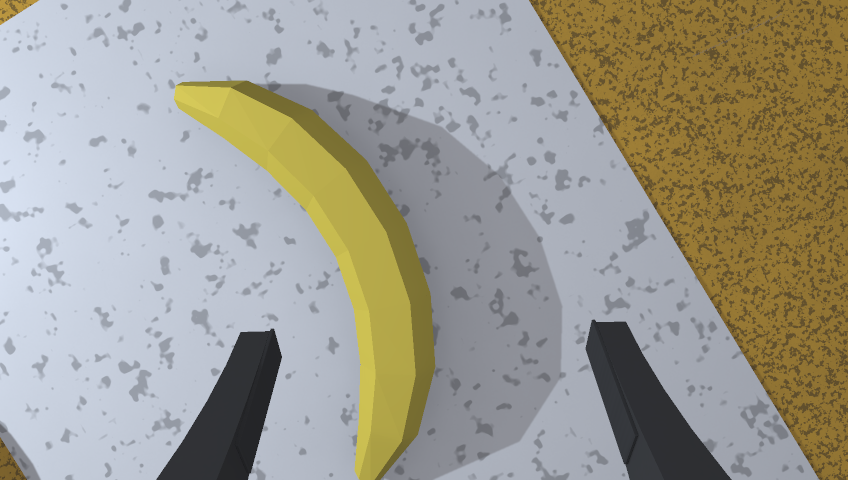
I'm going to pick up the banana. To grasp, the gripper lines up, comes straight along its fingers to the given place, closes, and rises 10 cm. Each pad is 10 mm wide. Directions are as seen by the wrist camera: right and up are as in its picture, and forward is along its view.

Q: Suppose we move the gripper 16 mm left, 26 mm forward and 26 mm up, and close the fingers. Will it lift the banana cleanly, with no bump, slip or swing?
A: No.

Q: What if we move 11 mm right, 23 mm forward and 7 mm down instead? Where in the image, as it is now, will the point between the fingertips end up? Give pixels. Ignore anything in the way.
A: [471, 349]

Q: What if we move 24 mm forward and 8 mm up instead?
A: [431, 294]

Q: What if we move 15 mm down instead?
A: [432, 402]

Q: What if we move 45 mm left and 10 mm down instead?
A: [241, 381]

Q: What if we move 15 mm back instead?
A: [434, 352]

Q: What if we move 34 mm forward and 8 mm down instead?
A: [430, 344]

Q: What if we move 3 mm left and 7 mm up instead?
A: [419, 310]
